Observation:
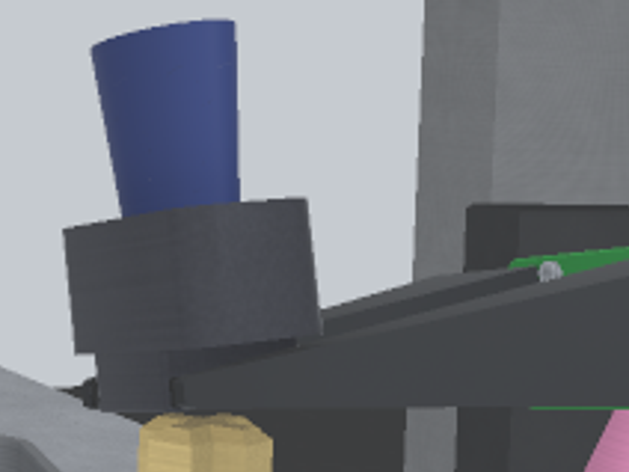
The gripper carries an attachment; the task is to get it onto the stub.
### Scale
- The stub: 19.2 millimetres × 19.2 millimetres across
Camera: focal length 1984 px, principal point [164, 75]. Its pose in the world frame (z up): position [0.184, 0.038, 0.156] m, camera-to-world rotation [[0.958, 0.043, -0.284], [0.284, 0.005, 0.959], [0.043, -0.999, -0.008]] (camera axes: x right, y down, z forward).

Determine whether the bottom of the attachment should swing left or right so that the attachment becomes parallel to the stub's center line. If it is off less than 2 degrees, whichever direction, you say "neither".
Left
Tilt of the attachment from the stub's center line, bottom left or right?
Right
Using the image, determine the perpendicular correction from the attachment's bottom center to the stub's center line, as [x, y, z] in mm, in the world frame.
[0.6, 1.8, 0.0]
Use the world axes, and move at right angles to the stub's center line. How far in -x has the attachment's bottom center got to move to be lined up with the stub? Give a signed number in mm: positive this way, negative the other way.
-0.6
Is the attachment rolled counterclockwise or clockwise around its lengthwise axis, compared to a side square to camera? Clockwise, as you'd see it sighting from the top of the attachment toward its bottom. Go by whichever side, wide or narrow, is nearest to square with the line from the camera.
Counterclockwise
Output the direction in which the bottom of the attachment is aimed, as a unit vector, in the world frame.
[0.17, -0.07, -0.98]
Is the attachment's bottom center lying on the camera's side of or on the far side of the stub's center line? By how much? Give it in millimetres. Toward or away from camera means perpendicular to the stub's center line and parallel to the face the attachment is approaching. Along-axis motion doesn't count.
Unclear from this view: probably between 9.0 mm to the camera's side and 2.0 mm to the far side. A closer look or another angle would help.
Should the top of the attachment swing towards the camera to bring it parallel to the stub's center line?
Yes
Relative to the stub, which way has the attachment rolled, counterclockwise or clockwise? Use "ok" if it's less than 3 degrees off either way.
Clockwise
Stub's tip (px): [206, 421]
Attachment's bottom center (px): [200, 403]
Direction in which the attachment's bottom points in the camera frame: [0.10, 0.99, -0.11]
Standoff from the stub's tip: 2.9 mm
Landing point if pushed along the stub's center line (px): [199, 422]
